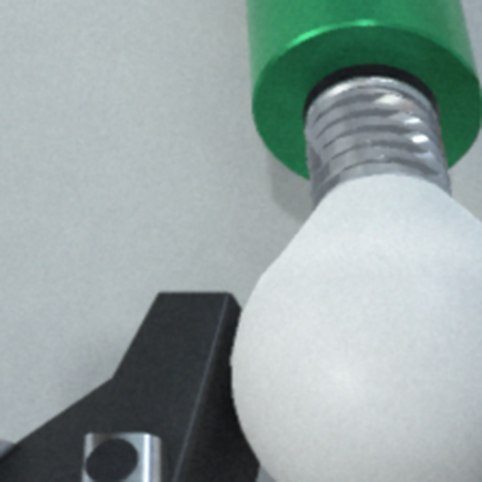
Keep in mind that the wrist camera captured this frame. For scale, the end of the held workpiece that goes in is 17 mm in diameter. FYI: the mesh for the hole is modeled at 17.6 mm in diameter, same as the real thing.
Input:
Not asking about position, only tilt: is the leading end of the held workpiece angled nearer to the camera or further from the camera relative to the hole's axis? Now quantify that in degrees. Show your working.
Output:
Leading end at (372, 125)
50 mm back along its center line: (422, 467)
If it were straight, that would be at (422, 467)
The difference has a component of 0.0 px nearer to the camera
At about 4.44 px/mm, that's 0.0 / 4.44 = 0.0 mm
Its rear end leans asin(0.0 / 50) = 0° that way
So: 0°
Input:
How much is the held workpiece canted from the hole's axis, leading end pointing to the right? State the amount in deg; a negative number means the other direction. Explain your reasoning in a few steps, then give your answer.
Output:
Leading end at (372, 125)
50 mm back along its center line: (422, 467)
If it were straight, that would be at (422, 467)
The difference has a component of 0.0 px to the right
At about 9.96 px/mm, that's 0.0 / 9.96 = 0.0 mm
Its rear end leans asin(0.0 / 50) = 0° that way
So: 0
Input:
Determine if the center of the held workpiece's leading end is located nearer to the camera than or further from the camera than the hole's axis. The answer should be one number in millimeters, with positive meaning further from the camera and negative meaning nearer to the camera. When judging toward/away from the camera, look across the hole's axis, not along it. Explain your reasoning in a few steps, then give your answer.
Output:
Leading end at (372, 125), hole at (372, 117)
Gap along the axis ≈ 3.4 mm
Pushed straight in, it lands at (369, 106)
Its miss has a component of 10.9 px nearer to the camera
Scale that way ≈ 5.88 px/mm
Offset = 10.9 / 5.88 = 1.9 mm
So: -1.9
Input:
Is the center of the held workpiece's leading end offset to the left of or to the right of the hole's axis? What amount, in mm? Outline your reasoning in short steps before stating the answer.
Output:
Leading end at (372, 125), hole at (372, 117)
Gap along the axis ≈ 3.4 mm
Pushed straight in, it lands at (369, 106)
Its miss has a component of 1.2 px to the left
Scale that way ≈ 7.85 px/mm
Offset = 1.2 / 7.85 = 0.2 mm
So: left, 0.2 mm
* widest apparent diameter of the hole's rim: 137 px
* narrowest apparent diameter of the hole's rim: 101 px
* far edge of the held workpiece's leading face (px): (379, 167)
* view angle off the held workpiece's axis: 43°
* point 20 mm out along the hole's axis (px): (389, 232)
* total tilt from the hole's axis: 0°
